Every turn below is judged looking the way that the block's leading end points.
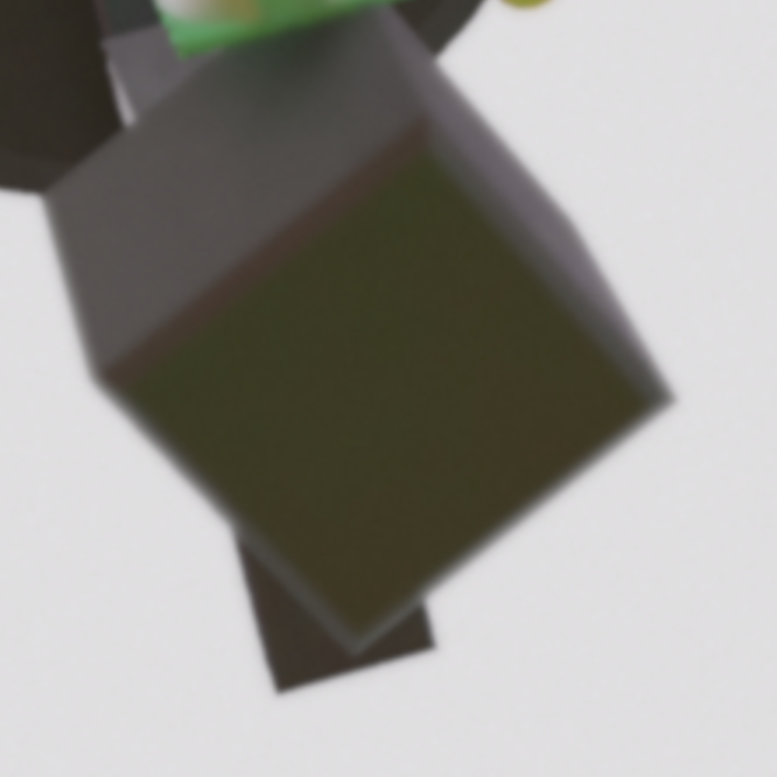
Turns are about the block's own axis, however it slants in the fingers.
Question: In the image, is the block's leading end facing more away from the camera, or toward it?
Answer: toward
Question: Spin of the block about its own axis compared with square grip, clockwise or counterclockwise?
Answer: clockwise
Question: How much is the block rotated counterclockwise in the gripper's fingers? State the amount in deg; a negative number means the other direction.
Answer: -26
